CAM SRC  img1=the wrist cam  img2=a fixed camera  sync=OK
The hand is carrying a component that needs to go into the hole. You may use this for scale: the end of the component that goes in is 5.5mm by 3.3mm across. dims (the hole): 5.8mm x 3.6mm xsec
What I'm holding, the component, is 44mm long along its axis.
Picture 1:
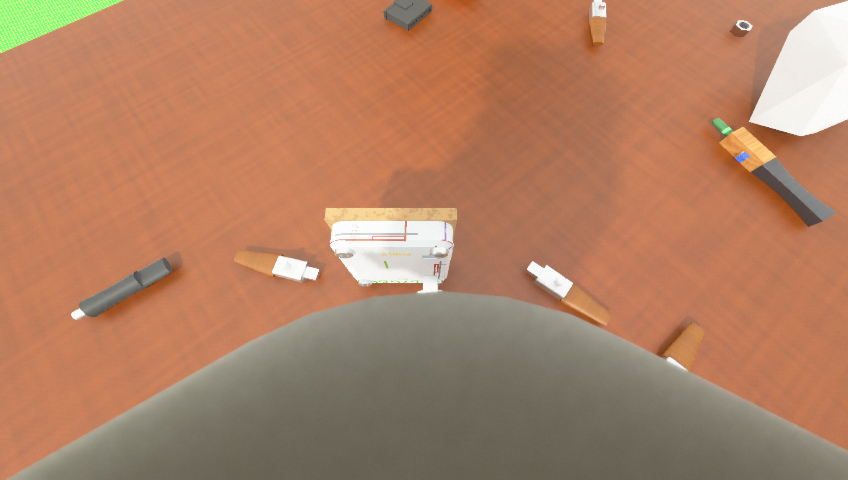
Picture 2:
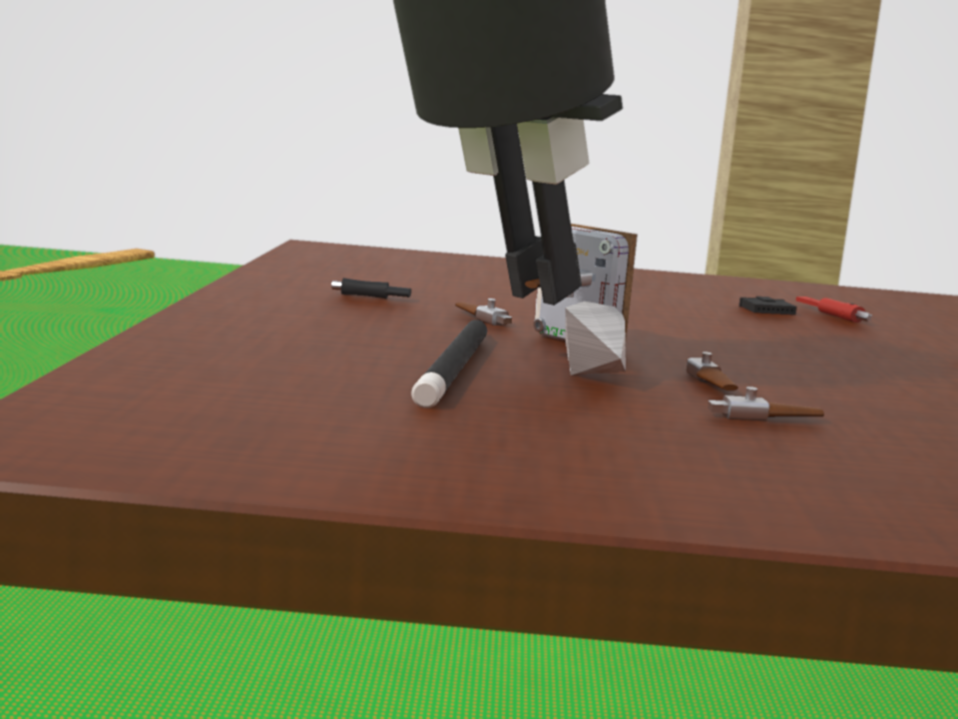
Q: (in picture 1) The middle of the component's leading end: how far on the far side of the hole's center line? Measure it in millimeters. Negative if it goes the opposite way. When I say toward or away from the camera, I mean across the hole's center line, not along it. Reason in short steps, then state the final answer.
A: Picture 1: tip at (430, 276), hole at (430, 257)
Picture 2: tip at (590, 276), hole at (600, 262)
Let g be the gap along the axis, d the offset away from picture 1's camera, and s the offset to the right in picture 1
s ≈ -0.1 mm
In picture 1 it looks 7.6 mm out along the axis: 0.95 g + 0.32 d = 7.6
In picture 2 it looks 5.9 mm across the axis (down is positive): 0.98 d + 0.21 s = 5.9
Solving: g = 6.0 mm, d = 6.0 mm
=> +6.0

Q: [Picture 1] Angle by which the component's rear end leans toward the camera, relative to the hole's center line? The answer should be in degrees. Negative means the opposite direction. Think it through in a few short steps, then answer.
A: If it were straight, the component would be seen about 74° from end-on
It's seen about 76° from end-on
Its rear end leans 76 - 74 = 2° away from the camera, so its tip points toward the camera
=> -2

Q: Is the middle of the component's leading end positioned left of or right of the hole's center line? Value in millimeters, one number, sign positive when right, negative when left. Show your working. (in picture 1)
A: Tip at (430, 276), hole at (430, 257)
Gap along the axis ≈ 6.0 mm
Pushed straight in, it lands at (430, 262)
Its miss has a component of 0.3 px left
Scale that way ≈ 2.53 px/mm
Offset = 0.3 / 2.53 = 0.1 mm
=> -0.1

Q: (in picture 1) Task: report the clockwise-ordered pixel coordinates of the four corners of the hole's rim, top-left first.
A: (422, 255), (437, 255), (437, 258), (422, 258)

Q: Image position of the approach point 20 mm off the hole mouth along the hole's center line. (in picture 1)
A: (430, 309)

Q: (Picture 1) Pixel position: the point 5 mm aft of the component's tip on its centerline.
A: (430, 289)

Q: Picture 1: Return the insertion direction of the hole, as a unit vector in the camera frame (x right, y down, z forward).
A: [0.00, -0.93, 0.37]

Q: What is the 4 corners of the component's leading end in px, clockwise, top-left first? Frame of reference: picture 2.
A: (586, 272), (596, 273), (595, 281), (585, 279)

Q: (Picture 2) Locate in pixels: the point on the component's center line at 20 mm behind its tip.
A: (564, 280)

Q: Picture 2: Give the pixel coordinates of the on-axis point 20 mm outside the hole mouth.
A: (573, 264)

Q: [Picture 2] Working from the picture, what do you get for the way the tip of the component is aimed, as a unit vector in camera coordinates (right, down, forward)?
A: [0.66, -0.14, 0.74]

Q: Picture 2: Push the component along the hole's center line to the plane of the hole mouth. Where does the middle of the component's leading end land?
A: (598, 275)

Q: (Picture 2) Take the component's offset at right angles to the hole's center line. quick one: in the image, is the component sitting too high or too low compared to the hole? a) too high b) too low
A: b

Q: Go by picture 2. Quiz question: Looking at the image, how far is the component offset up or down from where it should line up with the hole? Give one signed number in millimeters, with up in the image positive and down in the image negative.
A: -5.9 mm

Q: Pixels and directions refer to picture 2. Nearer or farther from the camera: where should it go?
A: nearer
